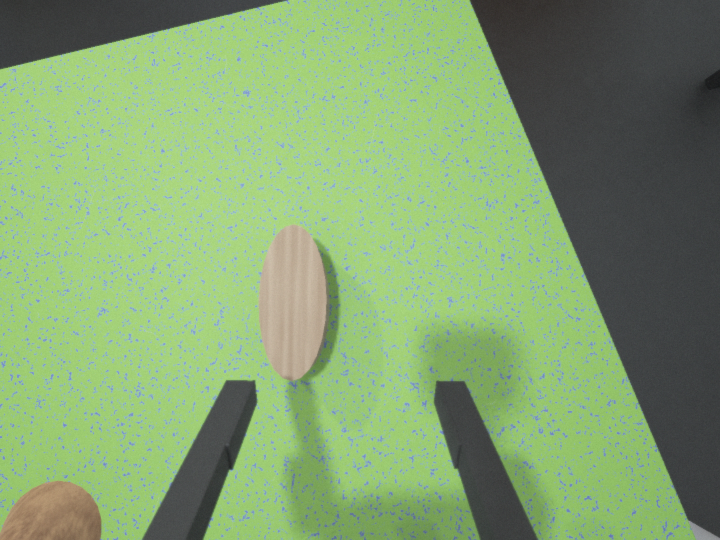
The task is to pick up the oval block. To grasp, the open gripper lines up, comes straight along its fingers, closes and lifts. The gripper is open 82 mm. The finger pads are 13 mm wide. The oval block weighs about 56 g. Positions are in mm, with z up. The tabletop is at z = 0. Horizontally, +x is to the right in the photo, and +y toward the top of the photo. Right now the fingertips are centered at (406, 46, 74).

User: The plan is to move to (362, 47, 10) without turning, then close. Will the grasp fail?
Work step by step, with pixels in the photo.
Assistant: Open fingertips: (215, 372) and (344, 373)
Their height above the table: 10 mm
Way in: clear.
The fingers overlap it by 14 mm from their tips.
They only catch its edge, so the first finger pushes it aside.
Answer: Yes.

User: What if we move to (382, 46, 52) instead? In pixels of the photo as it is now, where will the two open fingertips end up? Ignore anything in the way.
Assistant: (222, 383) and (380, 384)

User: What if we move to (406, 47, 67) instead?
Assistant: (260, 386) and (431, 386)
